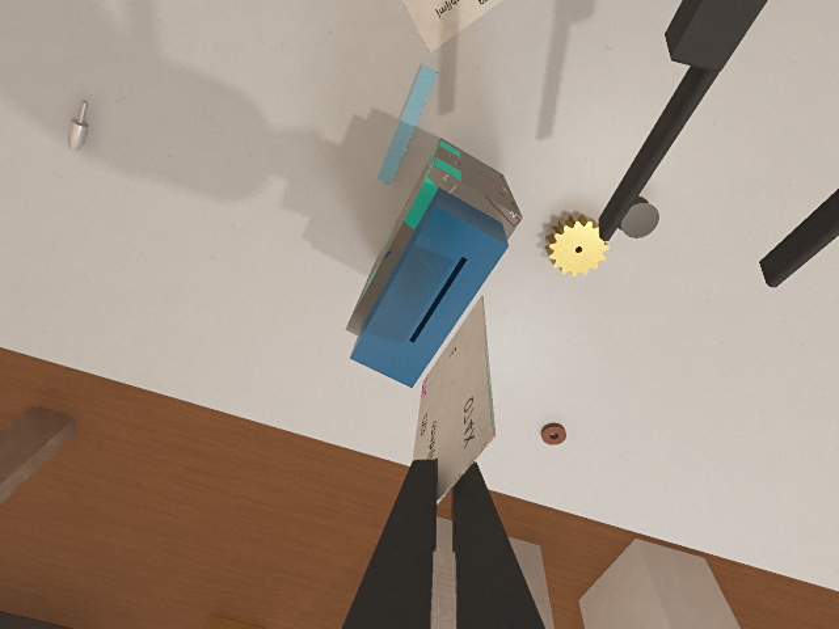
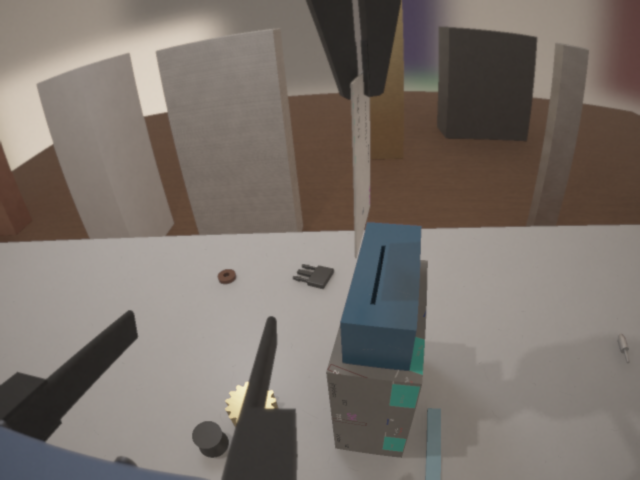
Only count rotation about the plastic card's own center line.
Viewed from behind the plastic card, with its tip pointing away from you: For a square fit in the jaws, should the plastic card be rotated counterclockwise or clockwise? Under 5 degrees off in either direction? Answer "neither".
counterclockwise
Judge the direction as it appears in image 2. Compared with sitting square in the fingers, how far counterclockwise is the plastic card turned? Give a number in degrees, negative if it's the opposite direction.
-29
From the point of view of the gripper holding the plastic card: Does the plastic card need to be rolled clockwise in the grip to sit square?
no
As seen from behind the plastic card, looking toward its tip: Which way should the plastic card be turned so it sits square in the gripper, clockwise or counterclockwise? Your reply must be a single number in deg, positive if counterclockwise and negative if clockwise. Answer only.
29
